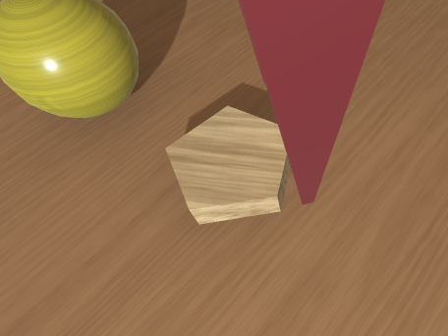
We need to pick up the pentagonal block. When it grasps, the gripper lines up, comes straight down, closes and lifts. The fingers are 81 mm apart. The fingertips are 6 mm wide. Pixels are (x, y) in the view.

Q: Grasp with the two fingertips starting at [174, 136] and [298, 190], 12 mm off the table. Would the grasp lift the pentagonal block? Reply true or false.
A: true
